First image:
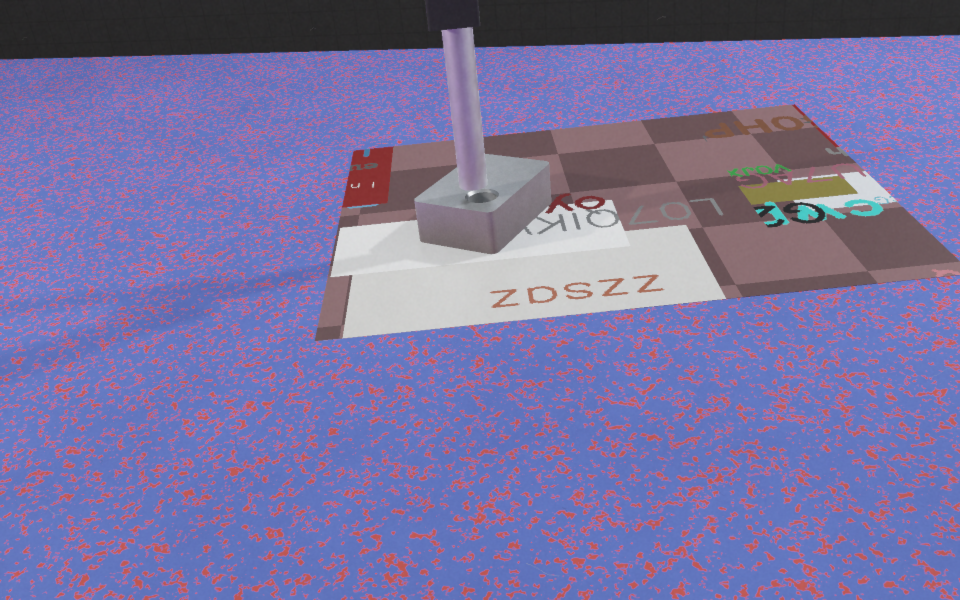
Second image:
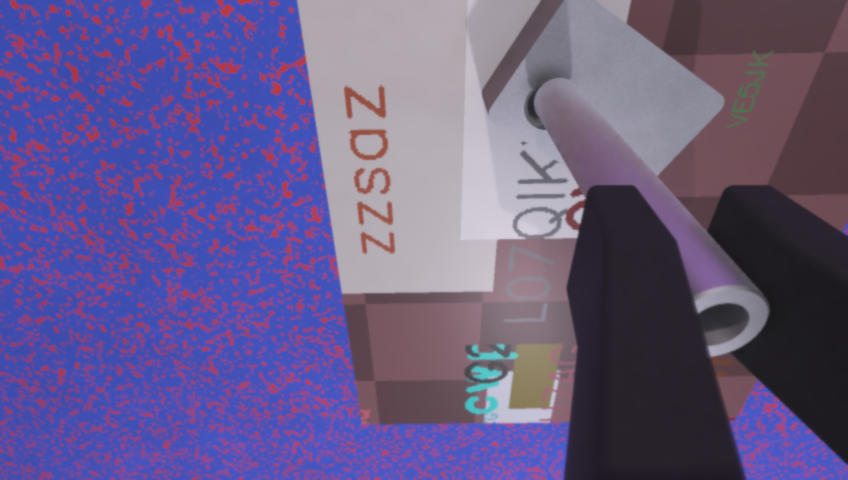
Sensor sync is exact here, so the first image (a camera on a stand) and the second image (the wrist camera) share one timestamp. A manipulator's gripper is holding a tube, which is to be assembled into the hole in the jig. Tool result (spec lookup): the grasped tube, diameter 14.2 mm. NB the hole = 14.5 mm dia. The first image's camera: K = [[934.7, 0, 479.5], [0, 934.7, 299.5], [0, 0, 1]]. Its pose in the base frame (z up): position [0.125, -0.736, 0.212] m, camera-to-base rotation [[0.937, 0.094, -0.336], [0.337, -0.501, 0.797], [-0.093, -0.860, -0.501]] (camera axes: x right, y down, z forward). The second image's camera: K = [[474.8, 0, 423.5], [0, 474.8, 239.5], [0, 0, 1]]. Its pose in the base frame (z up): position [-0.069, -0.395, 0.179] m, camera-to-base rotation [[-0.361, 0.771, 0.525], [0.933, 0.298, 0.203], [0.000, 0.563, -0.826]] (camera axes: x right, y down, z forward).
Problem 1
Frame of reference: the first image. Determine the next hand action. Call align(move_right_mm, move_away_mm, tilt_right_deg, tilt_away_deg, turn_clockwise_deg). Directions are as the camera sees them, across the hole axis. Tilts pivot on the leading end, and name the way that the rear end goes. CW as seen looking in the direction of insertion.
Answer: align(3.7, -0.2, 0, 0, 0)
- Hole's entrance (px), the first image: (482, 195)
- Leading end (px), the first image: (473, 184)
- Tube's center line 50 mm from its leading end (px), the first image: (463, 86)
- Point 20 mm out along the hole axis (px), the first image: (478, 158)
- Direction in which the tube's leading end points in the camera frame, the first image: [0.09, 0.86, 0.50]
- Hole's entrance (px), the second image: (549, 105)
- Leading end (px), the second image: (556, 100)
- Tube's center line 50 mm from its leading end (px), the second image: (606, 169)
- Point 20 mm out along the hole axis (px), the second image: (564, 127)
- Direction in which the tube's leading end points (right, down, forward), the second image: [0.00, -0.56, 0.83]
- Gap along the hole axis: 6.2 mm
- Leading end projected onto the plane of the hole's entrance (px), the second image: (552, 94)
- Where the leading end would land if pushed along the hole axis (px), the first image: (474, 196)
